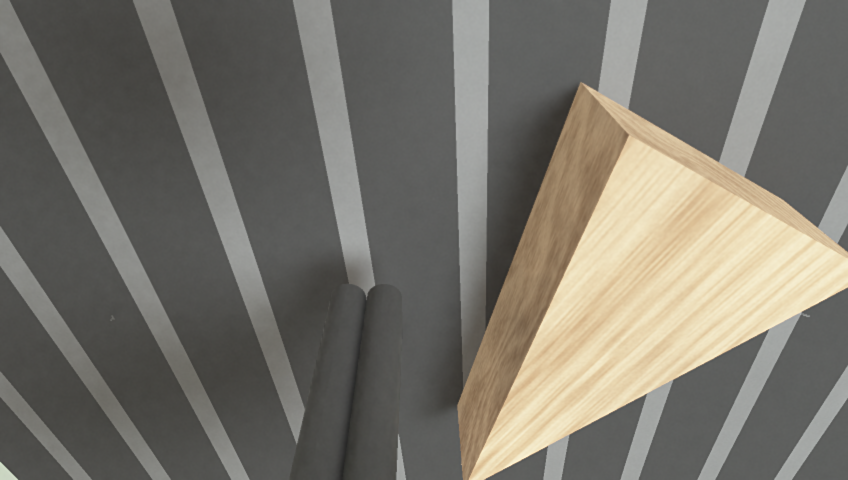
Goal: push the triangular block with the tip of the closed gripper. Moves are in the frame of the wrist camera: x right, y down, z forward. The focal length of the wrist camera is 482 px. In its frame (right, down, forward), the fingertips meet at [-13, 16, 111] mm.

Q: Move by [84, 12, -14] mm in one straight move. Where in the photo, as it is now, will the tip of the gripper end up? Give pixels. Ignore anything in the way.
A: [778, 381]

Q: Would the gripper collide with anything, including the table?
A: Yes

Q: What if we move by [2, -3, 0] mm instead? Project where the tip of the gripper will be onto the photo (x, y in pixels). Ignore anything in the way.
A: [378, 300]
